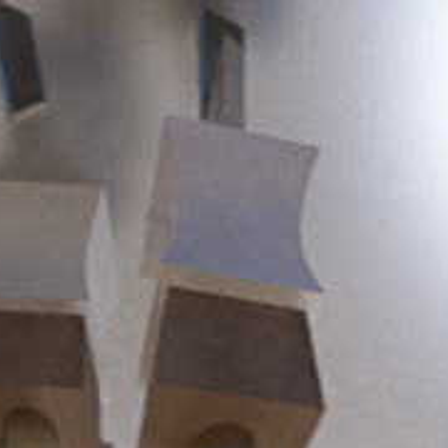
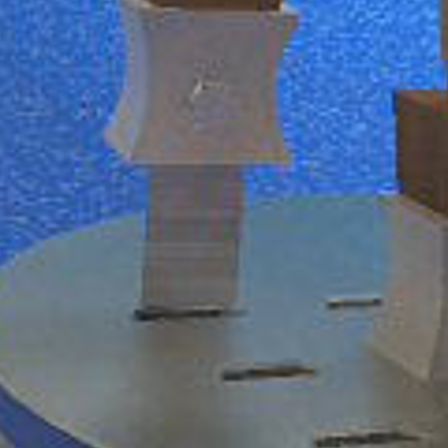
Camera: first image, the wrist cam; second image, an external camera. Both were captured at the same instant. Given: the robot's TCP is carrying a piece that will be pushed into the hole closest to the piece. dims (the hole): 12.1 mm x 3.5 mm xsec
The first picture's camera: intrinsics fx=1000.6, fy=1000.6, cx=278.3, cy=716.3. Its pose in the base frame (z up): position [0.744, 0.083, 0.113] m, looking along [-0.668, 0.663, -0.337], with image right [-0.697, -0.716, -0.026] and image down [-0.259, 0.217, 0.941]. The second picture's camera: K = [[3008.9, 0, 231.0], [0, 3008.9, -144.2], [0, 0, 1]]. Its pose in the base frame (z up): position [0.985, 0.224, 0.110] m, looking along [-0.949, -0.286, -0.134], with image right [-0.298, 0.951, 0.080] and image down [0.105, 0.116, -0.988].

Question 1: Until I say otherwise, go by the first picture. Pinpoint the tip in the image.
(225,82)

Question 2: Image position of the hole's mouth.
(221,74)

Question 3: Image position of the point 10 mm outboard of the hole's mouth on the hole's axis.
(216,152)

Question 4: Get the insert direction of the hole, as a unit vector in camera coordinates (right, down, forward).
[0.03, -0.94, 0.34]

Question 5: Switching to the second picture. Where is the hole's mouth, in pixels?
(184,311)

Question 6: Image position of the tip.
(186,303)

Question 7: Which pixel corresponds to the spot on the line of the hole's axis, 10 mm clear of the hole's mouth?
(192,216)

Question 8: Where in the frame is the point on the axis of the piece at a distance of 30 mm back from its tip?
(204,13)

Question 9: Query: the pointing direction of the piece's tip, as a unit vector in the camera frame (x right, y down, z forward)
[-0.06, 0.99, 0.10]

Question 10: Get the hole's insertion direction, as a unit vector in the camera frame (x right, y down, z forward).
[-0.08, 0.99, 0.13]

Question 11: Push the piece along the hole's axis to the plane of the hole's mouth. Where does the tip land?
(185,310)

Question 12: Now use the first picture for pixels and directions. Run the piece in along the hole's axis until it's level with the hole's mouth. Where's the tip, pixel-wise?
(225,77)

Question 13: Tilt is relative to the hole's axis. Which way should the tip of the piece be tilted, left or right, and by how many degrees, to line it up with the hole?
Right, 2 degrees

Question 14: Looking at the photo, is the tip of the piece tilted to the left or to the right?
To the left.

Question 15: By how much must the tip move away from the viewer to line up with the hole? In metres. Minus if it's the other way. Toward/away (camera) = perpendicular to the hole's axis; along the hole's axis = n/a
0.000

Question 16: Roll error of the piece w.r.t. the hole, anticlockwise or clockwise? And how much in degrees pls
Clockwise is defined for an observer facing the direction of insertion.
Clockwise, 12°

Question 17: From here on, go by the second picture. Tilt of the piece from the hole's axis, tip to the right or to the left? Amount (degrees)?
Right, 1°

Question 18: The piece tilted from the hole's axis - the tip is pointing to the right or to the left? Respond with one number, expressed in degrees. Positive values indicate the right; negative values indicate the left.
1
